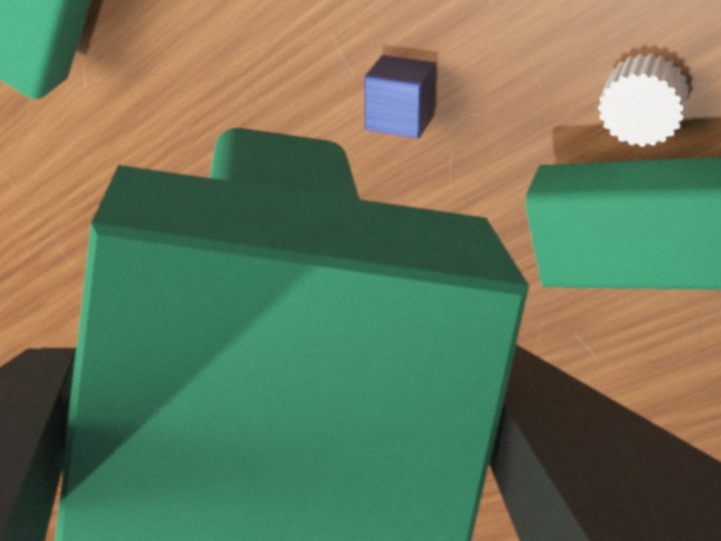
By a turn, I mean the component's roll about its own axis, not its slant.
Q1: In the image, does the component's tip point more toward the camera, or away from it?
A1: Away

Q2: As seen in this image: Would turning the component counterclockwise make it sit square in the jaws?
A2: Yes

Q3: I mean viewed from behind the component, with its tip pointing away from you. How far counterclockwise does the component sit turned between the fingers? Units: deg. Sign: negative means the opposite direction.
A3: -9
